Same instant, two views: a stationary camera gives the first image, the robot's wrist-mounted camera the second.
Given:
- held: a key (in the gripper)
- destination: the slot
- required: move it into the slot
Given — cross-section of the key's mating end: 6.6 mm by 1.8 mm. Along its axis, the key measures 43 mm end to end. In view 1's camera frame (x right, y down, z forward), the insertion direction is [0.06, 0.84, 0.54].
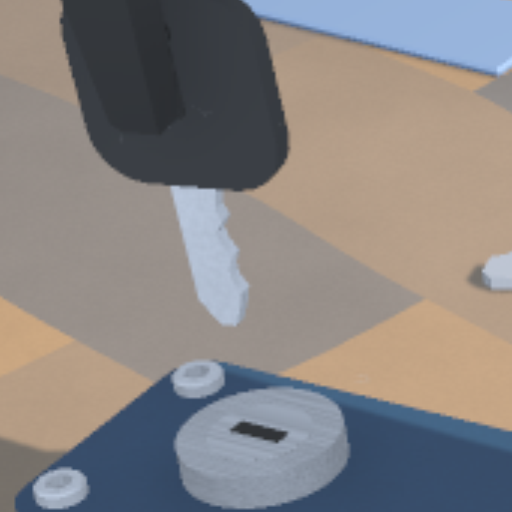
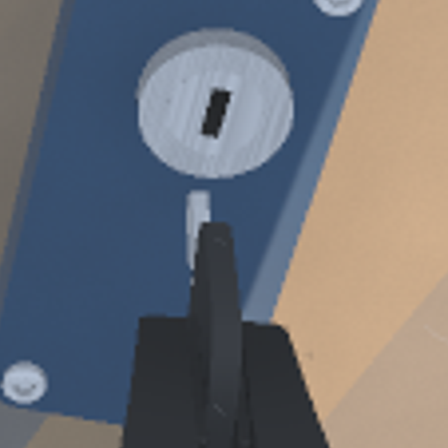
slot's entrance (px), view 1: x=259, y=432
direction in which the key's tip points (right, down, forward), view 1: [0.10, 0.84, 0.53]
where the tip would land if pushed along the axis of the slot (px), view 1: x=259, y=448
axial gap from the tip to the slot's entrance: 17.5 mm
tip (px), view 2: x=195, y=201
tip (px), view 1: x=233, y=321
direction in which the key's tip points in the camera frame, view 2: [0.02, -0.43, 0.90]
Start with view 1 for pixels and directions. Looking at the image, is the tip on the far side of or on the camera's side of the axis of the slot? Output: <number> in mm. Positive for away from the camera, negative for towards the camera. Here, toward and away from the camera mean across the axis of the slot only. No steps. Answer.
-3.6
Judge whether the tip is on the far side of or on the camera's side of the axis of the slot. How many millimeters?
3.6 mm to the camera's side
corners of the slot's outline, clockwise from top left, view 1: x=228, y=431, x=241, y=420, x=290, y=433, x=277, y=443
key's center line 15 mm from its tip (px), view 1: x=205, y=207
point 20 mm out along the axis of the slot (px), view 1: x=229, y=287
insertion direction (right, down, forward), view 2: [0.02, -0.47, 0.88]
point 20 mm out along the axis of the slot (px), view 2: x=224, y=203
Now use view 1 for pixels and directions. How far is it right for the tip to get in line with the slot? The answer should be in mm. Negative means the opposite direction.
0.4
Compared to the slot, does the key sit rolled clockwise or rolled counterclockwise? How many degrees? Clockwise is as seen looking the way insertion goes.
8.0 degrees counterclockwise
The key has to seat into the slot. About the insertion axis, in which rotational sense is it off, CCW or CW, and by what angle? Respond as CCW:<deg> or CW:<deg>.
CCW:8.0
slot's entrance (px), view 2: x=215, y=113
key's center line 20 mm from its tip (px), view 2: x=204, y=302
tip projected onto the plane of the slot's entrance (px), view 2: x=189, y=122
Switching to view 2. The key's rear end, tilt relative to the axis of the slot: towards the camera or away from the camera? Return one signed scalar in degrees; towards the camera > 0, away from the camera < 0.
2.2
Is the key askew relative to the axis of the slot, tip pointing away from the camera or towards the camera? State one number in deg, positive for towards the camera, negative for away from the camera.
-2.2
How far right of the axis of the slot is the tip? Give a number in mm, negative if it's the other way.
-3.4
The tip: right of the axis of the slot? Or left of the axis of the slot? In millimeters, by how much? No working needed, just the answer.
3.4 mm left
